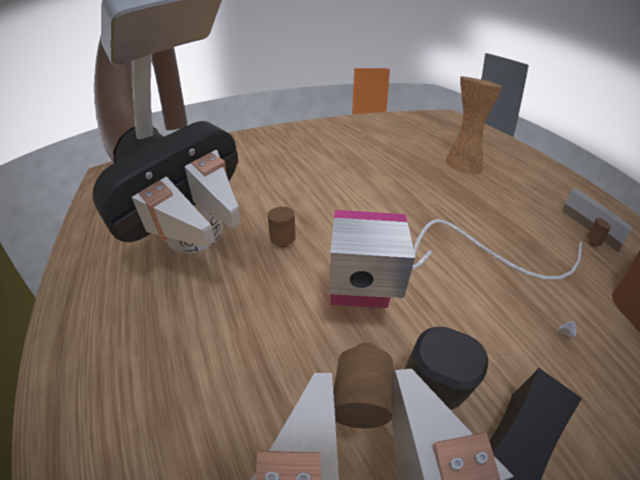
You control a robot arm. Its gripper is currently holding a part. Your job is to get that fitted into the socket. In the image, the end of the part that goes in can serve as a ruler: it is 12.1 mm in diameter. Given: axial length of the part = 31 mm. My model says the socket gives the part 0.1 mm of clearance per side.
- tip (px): (366, 349)
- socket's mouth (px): (361, 279)
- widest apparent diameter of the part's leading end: 23 px
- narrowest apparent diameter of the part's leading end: 14 px
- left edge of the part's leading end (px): (355, 349)
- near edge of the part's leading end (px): (366, 342)
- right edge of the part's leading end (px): (377, 349)
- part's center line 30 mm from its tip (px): (361, 415)
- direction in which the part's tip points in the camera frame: [0.15, -0.54, 0.83]
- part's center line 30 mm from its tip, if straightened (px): (365, 418)
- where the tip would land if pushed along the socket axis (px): (365, 276)

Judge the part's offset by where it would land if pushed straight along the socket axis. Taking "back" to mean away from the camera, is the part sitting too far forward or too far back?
too far forward

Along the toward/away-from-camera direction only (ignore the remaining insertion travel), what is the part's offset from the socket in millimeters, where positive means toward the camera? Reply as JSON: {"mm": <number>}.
{"mm": 2}

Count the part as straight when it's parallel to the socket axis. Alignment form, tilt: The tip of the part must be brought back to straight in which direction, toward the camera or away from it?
The tip must be brought back 5° toward the camera.

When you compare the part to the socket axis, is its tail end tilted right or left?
left

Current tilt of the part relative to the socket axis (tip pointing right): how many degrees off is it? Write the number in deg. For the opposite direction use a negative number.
3

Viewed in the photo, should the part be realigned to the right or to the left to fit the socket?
Left

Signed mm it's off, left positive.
-2 mm
